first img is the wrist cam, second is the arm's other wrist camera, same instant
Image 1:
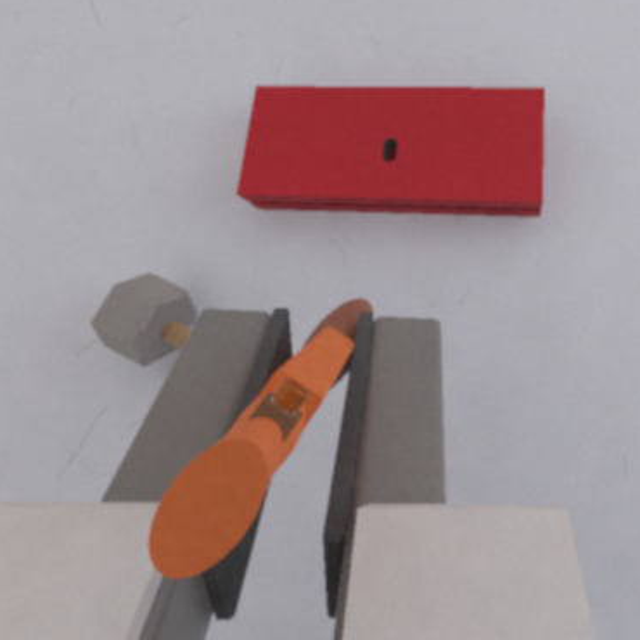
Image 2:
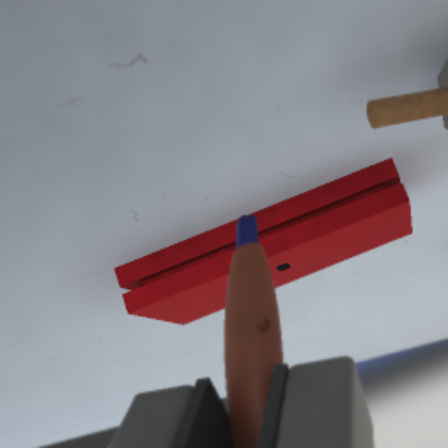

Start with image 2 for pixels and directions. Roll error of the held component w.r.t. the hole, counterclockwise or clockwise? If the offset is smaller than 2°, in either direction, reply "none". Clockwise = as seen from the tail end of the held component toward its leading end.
clockwise

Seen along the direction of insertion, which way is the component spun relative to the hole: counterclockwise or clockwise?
It's spun clockwise.

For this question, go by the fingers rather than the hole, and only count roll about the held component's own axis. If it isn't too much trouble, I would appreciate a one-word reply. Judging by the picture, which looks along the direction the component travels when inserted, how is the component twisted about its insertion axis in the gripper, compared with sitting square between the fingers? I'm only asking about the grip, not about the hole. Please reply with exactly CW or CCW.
CW

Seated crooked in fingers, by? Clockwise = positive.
+31°

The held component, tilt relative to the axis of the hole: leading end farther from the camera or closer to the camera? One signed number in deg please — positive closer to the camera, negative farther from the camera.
-10

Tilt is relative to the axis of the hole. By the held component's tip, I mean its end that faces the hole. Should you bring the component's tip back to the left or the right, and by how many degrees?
The left, 14°

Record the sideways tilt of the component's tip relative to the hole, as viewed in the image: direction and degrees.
Right, 14°

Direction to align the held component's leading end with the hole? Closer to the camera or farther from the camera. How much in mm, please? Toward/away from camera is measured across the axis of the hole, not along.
farther, 40 mm

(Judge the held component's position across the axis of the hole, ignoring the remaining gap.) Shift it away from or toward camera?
Away
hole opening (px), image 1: (389, 149)
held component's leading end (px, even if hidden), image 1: (350, 325)
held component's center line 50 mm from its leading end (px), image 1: (305, 383)
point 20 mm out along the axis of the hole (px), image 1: (367, 106)
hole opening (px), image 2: (283, 267)
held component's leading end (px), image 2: (246, 222)
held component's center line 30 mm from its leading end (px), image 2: (255, 395)
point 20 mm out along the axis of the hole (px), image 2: (310, 342)
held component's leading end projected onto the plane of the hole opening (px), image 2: (242, 212)
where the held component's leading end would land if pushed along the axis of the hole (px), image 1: (353, 326)

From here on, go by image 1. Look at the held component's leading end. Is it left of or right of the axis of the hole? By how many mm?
left, 6 mm
